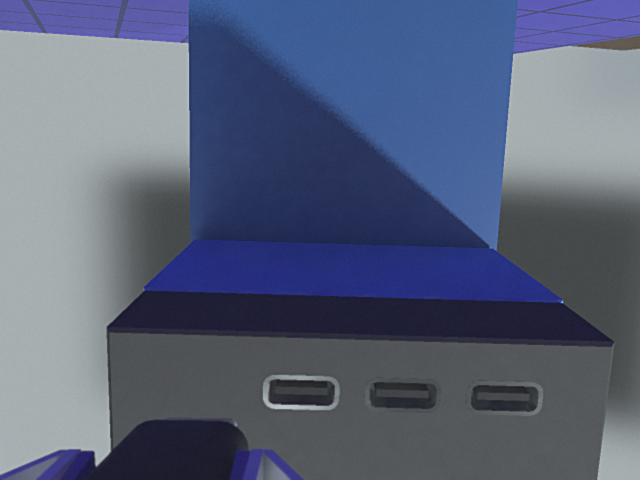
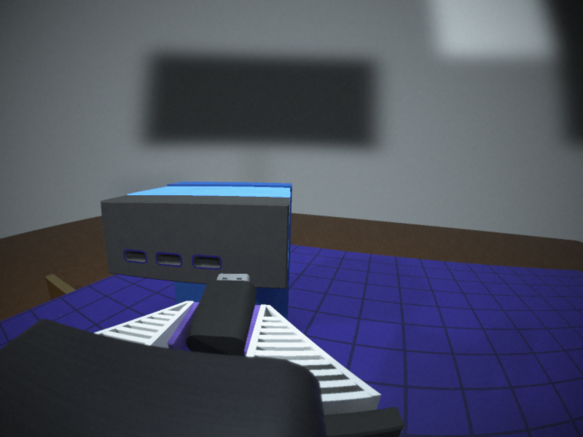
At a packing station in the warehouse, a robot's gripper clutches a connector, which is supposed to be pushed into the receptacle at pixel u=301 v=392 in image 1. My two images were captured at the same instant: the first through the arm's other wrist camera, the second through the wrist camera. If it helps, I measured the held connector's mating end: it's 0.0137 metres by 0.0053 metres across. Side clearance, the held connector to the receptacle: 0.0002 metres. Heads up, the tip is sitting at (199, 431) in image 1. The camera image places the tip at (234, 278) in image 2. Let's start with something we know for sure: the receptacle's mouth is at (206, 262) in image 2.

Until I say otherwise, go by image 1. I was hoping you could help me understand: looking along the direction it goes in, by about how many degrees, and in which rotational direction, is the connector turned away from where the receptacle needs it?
2° counterclockwise

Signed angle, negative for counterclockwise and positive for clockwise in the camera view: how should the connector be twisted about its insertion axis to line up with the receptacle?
2°

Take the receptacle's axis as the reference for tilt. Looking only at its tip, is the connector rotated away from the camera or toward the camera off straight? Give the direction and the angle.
Away from the camera, 8°

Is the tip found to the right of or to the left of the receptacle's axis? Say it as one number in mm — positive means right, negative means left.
-17

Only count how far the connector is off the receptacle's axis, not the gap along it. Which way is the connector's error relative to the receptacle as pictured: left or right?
Left

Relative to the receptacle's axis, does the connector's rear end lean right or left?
Left

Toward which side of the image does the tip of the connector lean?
Right
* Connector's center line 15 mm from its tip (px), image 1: (177, 464)
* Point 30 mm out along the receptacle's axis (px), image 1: (295, 471)
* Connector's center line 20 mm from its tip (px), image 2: (226, 307)
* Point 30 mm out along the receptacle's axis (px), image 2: (185, 287)
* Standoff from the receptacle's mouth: 18 mm
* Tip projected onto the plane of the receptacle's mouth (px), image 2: (241, 264)
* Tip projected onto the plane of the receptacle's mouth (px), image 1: (215, 390)
